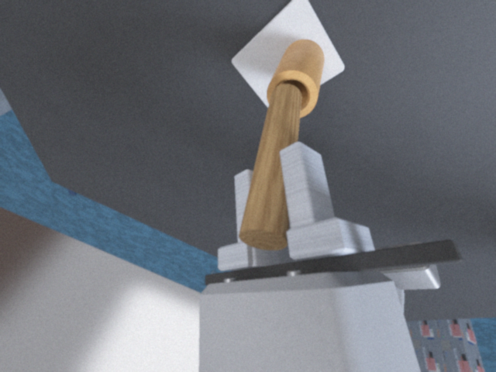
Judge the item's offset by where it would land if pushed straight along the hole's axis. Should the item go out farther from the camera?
Yes

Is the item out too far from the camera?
No

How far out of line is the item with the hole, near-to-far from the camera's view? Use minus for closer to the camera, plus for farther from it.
-2.1 mm

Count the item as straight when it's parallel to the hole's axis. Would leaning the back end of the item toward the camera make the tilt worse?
No

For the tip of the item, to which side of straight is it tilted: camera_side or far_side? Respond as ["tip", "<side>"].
["tip", "camera_side"]

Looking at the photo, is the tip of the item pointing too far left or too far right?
It's pointing too far left.

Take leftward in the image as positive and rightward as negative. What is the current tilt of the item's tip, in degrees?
6°

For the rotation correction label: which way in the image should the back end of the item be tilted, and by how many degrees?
Left, 6°

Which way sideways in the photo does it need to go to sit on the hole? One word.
right

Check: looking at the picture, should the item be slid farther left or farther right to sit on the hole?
Farther right
